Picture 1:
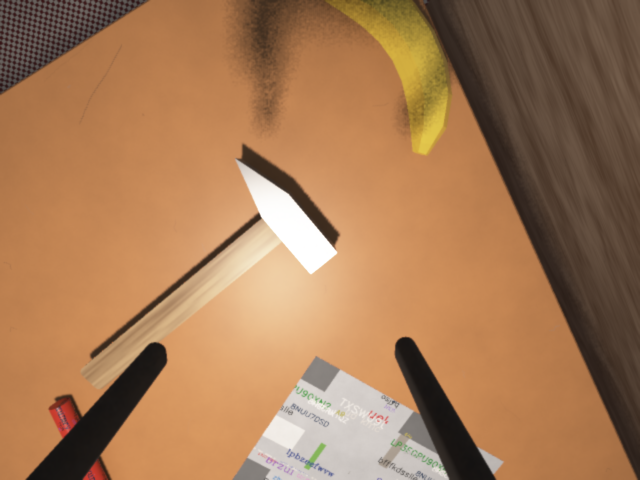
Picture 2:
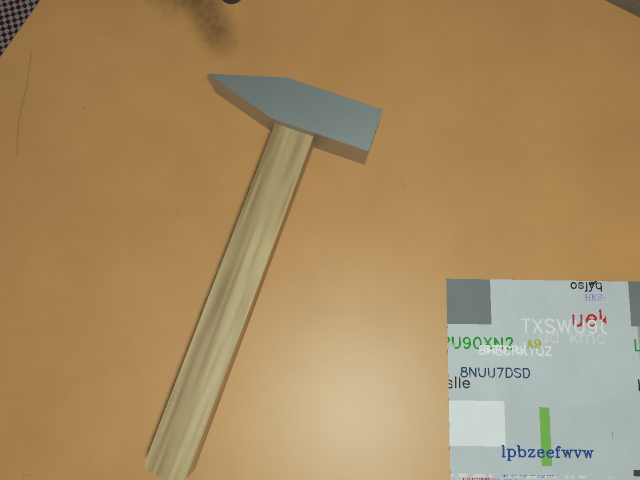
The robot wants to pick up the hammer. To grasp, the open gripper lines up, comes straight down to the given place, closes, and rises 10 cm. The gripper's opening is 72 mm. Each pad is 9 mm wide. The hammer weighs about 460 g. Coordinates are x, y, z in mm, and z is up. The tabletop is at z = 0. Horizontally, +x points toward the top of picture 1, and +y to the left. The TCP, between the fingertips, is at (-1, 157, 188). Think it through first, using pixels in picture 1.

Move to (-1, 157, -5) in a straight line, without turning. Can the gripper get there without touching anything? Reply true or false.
Path of the gripper's tip: (281, 352) to (299, 237)
Height above the table: 188 mm to -5 mm
After 169 mm, a finger hits the hammer at (251, 242).
Answer: false
